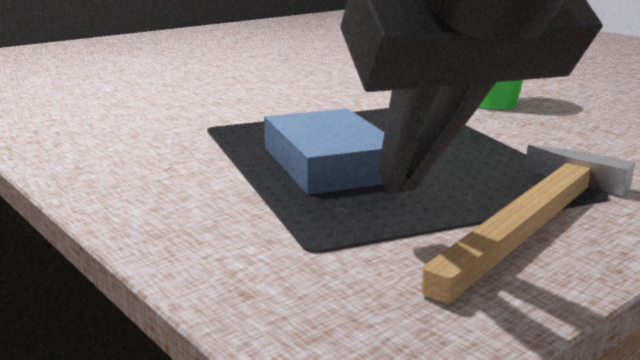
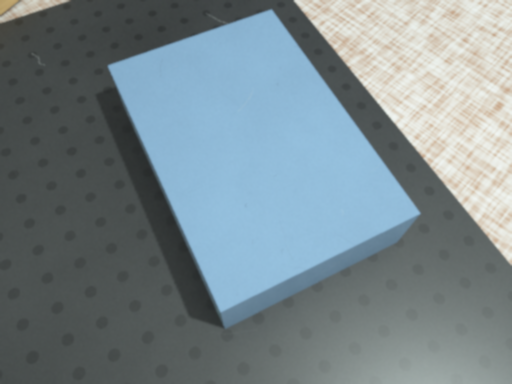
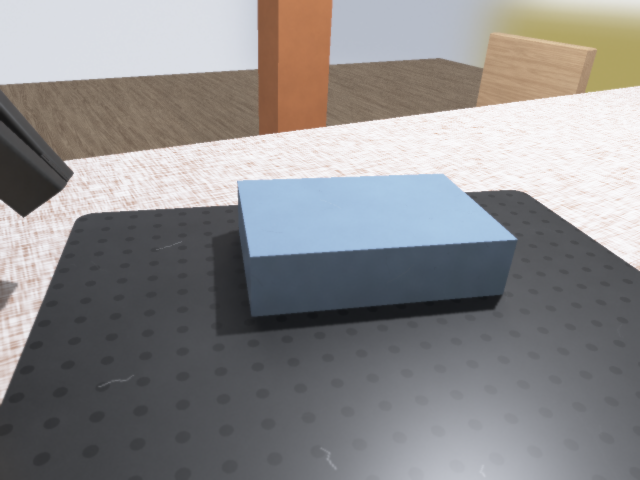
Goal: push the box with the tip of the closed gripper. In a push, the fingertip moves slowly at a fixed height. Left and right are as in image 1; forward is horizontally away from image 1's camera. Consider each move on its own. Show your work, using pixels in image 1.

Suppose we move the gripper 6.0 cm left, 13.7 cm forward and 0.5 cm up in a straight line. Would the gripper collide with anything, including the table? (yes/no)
Path of the gripper's tip: (396, 178) to (309, 115)
Height above the table: 4.0 cm to 4.5 cm
Nothing is in the way.
Answer: no

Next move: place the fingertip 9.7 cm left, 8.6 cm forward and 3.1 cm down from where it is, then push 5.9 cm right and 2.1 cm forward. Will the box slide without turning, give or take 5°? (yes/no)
Center of mass: (329, 146)
Path: (262, 175) to (334, 166)
Looking along the push, its line passes 3.3 cm right of the center of mass.
Pushing on the right turns it counterclockwise.
Answer: no

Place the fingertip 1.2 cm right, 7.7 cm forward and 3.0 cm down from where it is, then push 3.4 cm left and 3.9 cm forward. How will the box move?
Center of mass: (329, 146)
Path: (399, 178) to (354, 161)
The line of the push goes through the center of mass.
That leaves almost no lever to turn it.
Answer: It slides along with almost no turn.
